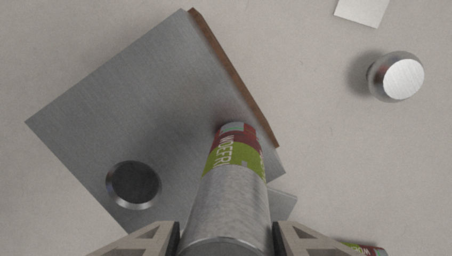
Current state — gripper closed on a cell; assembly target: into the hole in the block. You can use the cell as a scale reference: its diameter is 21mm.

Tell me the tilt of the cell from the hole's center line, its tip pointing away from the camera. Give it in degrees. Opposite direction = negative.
-1

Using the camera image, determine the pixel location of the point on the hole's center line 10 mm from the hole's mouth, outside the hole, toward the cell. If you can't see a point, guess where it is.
(126, 198)

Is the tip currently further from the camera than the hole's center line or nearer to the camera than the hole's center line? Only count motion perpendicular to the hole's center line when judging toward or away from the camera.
Nearer

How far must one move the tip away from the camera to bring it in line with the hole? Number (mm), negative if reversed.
37.0

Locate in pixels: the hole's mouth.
(133, 185)

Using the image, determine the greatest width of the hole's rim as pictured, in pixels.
49

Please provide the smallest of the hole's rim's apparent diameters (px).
41

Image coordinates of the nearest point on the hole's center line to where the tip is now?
(132, 188)

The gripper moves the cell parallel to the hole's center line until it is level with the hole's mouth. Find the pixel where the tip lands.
(237, 142)

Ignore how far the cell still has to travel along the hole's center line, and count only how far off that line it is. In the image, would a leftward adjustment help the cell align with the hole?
Yes

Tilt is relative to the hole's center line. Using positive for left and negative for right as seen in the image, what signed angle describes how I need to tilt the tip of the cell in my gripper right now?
4°

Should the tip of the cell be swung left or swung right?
It should be swung left.

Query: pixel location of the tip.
(237, 144)

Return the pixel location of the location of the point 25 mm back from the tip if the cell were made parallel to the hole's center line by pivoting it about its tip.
(240, 171)

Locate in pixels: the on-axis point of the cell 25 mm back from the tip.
(234, 171)
